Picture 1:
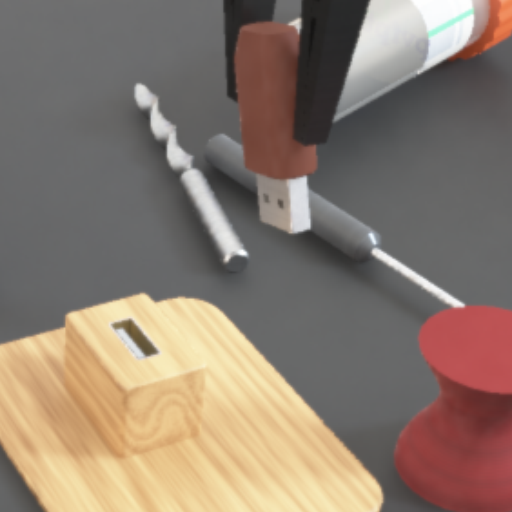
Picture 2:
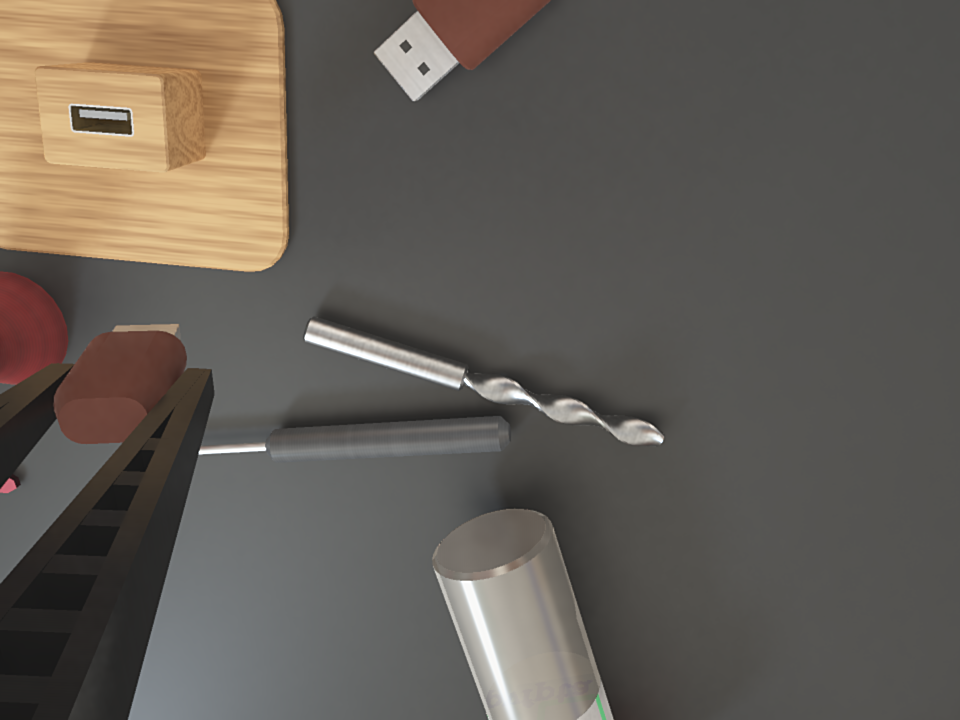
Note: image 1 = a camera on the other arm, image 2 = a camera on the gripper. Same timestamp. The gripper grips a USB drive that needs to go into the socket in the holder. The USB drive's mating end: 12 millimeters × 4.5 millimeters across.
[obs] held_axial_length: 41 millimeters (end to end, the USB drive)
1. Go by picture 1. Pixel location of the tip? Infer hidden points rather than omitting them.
(285, 225)
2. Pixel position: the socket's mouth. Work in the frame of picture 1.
(134, 338)
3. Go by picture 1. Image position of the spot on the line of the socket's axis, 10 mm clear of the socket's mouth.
(136, 296)
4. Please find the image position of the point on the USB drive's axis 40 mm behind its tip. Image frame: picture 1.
(268, 32)
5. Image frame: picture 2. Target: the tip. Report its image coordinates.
(148, 335)
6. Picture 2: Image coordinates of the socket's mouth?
(101, 120)
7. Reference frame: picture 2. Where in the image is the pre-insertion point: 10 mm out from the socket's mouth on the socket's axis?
(72, 125)
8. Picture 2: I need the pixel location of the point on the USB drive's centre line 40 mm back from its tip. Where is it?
(104, 418)
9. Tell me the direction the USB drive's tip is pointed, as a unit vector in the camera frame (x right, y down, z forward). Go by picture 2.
[-0.17, -0.35, 0.92]
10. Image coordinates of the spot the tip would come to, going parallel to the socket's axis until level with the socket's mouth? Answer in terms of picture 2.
(169, 321)
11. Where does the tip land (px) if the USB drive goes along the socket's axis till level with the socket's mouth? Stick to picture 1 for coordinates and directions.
(281, 261)
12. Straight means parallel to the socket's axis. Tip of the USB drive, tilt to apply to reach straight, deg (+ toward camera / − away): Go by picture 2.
16.2°
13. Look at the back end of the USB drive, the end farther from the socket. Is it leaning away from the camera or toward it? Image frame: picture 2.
Toward it
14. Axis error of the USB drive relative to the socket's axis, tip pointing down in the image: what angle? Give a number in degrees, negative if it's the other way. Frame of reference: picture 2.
-6.8
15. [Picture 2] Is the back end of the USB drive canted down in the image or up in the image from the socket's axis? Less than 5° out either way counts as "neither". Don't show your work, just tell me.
down
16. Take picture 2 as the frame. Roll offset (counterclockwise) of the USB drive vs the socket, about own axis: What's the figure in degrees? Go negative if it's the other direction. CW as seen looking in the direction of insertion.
1.5
